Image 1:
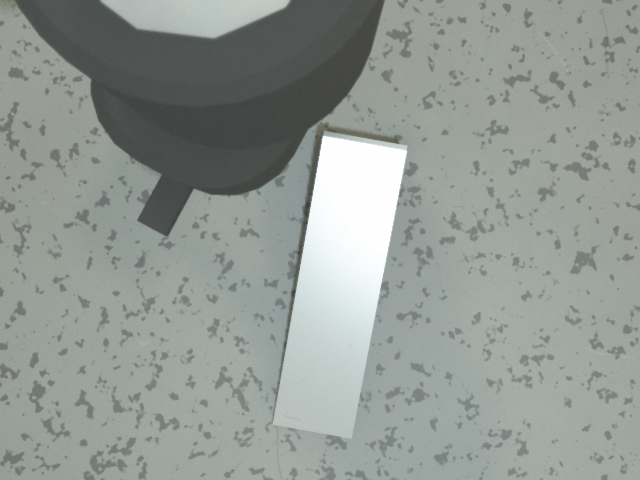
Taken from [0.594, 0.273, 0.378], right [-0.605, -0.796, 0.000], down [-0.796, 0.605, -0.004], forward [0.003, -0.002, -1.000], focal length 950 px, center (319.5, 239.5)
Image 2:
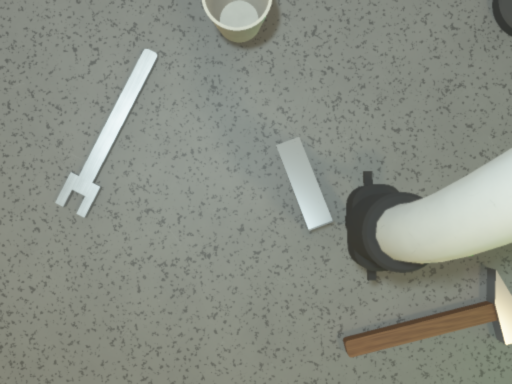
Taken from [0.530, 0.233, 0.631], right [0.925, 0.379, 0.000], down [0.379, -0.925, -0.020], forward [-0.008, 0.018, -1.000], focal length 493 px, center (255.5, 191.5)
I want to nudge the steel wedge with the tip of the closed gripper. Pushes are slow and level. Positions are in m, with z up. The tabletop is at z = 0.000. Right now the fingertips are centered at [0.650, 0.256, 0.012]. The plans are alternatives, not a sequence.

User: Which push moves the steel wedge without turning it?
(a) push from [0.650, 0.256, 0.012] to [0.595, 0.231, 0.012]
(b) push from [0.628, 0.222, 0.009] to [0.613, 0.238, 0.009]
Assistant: (b)

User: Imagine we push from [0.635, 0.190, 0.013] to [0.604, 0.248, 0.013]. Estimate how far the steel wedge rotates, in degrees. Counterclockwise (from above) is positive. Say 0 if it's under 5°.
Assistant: 0

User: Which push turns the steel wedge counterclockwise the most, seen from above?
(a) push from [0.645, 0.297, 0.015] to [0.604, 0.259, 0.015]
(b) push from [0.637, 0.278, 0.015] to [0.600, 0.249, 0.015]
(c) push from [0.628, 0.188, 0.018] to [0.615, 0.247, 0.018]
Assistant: (c)

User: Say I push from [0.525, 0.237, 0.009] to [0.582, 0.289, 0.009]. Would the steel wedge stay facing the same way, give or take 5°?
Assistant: No

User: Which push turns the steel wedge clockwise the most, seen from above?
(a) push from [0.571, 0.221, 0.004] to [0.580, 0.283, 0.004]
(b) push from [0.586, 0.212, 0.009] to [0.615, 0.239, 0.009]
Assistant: (a)

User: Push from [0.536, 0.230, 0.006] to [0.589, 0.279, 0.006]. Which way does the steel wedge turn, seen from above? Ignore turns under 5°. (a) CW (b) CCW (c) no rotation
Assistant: a
